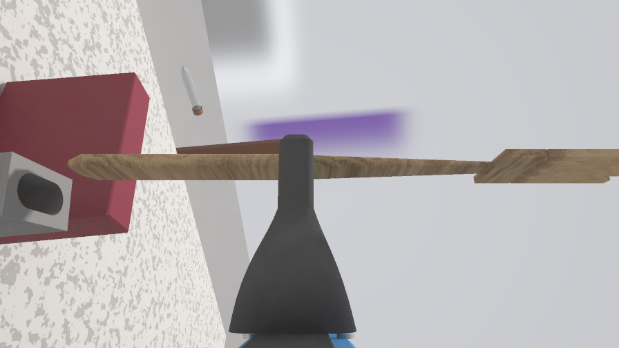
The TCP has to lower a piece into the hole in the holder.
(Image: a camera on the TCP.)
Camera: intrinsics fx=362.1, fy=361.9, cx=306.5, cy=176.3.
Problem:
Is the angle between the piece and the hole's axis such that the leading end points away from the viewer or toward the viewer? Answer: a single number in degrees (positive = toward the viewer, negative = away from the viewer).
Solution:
-2
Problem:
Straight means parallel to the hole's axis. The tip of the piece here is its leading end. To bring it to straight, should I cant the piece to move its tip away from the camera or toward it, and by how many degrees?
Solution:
Tip toward the camera, 2°
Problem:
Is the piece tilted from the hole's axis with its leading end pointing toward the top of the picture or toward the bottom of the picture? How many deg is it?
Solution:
up, 5 degrees
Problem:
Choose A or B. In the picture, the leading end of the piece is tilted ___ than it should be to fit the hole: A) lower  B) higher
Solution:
B
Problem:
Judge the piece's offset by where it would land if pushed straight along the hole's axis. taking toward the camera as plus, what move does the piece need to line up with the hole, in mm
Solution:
+1.4 mm
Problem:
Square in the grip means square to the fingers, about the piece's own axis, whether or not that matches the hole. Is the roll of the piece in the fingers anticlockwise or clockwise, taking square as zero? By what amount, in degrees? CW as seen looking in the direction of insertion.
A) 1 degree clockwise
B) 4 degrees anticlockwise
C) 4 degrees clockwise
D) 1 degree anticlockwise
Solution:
C
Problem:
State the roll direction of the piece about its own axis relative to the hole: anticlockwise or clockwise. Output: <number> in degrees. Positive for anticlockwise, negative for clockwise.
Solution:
-4
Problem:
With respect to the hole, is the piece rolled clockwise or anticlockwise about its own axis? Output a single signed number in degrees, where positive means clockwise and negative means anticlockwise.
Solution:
4
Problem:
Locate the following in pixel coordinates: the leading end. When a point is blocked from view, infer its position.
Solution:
(75,167)
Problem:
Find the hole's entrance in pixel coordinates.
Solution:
(42,195)
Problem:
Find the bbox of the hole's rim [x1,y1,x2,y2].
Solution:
[17, 173, 63, 215]
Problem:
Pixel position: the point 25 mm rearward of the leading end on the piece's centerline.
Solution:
(169,167)
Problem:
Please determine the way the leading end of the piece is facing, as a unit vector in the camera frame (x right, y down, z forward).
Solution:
[-1.00, 0.00, 0.00]
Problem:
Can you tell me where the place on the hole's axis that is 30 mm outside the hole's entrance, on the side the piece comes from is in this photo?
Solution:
(156,185)
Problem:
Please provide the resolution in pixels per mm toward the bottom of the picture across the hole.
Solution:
3.8
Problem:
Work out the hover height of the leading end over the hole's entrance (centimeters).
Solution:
0.87 cm
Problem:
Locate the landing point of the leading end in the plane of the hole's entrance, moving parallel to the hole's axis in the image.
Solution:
(42,170)
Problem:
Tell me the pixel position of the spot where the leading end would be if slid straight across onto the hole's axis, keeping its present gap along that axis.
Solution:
(75,192)
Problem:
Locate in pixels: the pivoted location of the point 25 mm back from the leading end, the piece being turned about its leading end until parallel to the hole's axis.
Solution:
(169,159)
